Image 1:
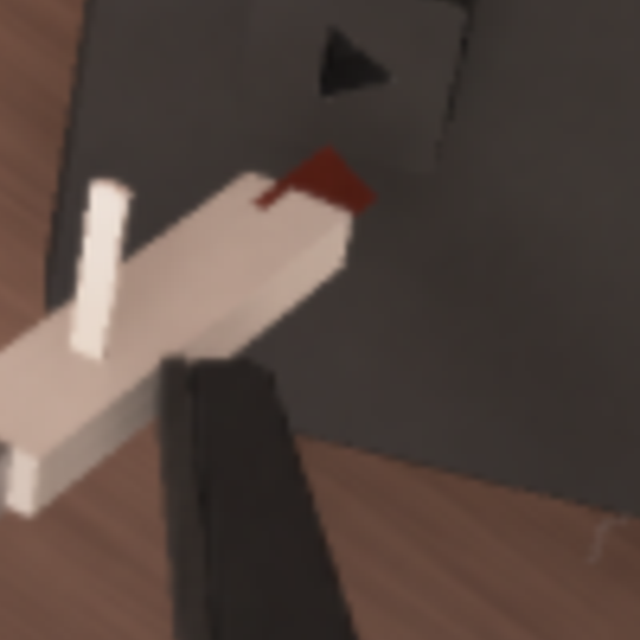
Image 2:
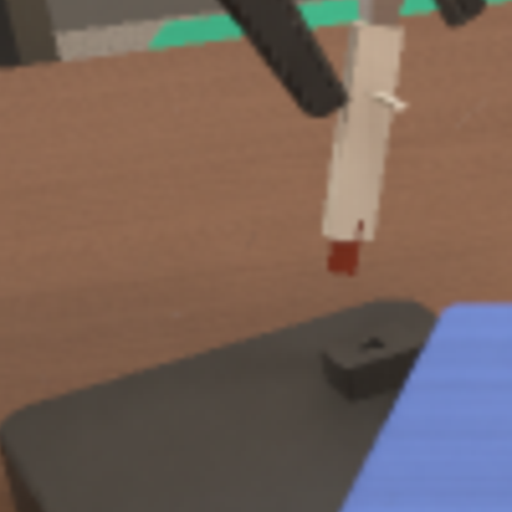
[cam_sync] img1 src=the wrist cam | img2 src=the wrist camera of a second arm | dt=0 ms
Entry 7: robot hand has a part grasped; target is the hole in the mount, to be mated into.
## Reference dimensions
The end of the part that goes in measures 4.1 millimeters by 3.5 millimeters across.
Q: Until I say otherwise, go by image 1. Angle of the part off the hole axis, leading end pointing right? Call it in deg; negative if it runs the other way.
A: 19
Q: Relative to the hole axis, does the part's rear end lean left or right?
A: Left
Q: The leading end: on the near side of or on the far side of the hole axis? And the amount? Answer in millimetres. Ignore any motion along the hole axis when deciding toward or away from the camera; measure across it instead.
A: 1 mm to the far side
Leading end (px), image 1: (341, 182)
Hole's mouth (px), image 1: (347, 68)
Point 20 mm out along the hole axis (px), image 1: (280, 238)
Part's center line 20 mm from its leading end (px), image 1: (148, 331)
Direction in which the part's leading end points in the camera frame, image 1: [0.56, -0.30, 0.77]
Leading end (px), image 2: (342, 272)
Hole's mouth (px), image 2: (371, 344)
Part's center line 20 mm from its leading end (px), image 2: (362, 132)
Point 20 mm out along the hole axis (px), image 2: (346, 213)
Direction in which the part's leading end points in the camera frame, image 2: [-0.17, 0.96, 0.22]
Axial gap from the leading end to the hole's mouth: 11 mm
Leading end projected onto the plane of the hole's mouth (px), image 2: (356, 347)
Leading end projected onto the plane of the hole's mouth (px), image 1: (376, 88)
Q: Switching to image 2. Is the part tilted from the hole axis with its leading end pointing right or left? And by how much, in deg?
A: 18° left
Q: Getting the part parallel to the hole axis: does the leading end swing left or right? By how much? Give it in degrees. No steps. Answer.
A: 18° right
